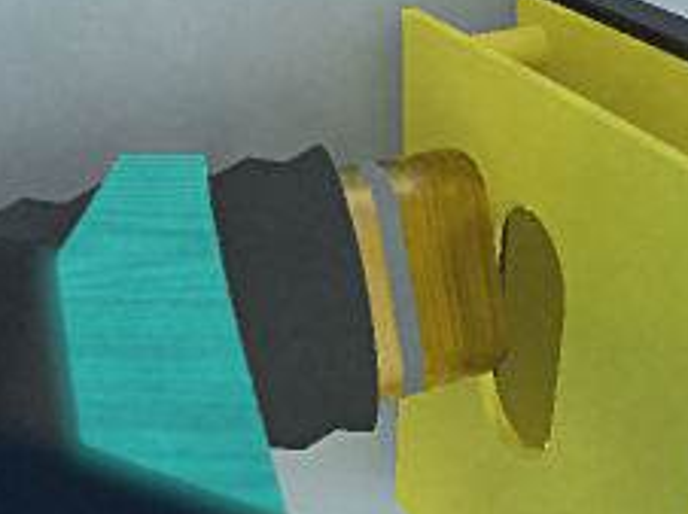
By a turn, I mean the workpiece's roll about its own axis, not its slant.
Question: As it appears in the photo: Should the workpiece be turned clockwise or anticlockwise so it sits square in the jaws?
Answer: clockwise
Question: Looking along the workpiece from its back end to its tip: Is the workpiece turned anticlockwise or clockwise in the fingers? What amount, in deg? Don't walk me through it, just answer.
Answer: anticlockwise, 30°
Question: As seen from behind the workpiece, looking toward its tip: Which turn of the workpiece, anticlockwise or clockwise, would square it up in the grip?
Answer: clockwise
